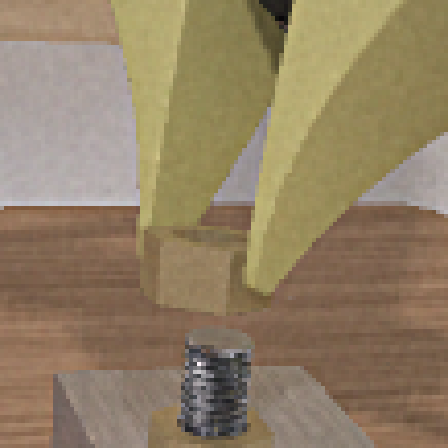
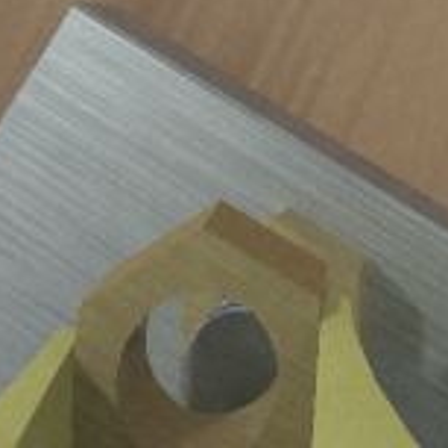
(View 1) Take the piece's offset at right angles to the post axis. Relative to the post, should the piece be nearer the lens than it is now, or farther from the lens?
Farther

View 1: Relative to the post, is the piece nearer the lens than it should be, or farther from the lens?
Nearer

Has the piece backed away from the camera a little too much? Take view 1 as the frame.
No

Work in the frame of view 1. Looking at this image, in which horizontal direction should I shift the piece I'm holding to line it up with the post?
To the right.

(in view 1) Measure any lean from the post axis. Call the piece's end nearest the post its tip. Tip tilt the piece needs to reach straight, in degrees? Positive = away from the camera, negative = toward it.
+6.2°
